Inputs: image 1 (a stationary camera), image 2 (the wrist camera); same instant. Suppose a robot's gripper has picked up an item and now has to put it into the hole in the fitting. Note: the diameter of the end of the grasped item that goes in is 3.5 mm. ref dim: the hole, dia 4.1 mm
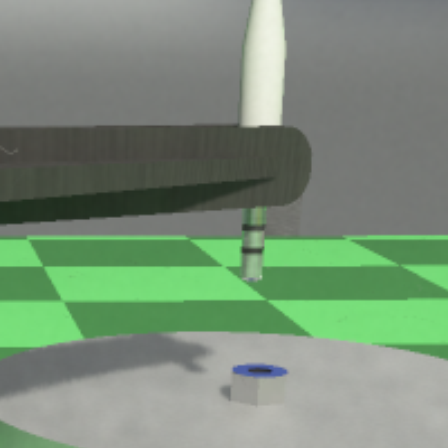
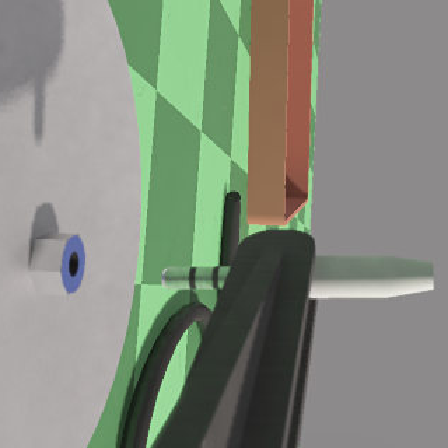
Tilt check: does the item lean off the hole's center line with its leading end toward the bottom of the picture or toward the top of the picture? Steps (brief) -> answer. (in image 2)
Leading end at (164, 278)
30 mm back along its center line: (358, 276)
If it were straight, that would be at (357, 284)
The difference has a component of 8.2 px toward the top of the picture
At about 6.44 px/mm, that's 8.2 / 6.44 = 1.3 mm
Its back end leans asin(1.3 / 30) = 2° that way, so its leading end points toward the bottom of the picture
=> down
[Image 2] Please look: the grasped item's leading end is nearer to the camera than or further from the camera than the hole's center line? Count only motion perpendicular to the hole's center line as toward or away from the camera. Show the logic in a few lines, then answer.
Image 2: leading end at (164, 278), hole at (73, 264)
Image 1: leading end at (250, 279), hole at (259, 370)
Let g be the gap along the axis, d the offset away from image 2's camera, and s the offset downward in image 2
s ≈ 1.7 mm
In image 2 it looks 13.0 mm out along the axis: 0.93 g + 0.37 d = 13.0
In image 1 it looks -2.5 mm across the axis (right is positive): 0.96 d + 0.26 s = -2.5
Solving: g = 15.2 mm, d = -3.1 mm
=> nearer
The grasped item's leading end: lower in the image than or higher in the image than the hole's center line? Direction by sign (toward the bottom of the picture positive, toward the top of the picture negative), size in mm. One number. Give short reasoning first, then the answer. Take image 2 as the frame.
Leading end at (164, 278), hole at (73, 264)
Gap along the axis ≈ 15.2 mm
Pushed straight in, it lands at (64, 274)
Its miss has a component of 11.1 px toward the bottom of the picture
Scale that way ≈ 6.45 px/mm
Offset = 11.1 / 6.45 = 1.7 mm
=> 1.7
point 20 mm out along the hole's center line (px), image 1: (268, 247)
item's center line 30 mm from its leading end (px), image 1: (261, 80)
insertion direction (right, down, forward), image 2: [-1.00, -0.04, -0.03]
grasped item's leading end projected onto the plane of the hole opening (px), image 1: (244, 373)
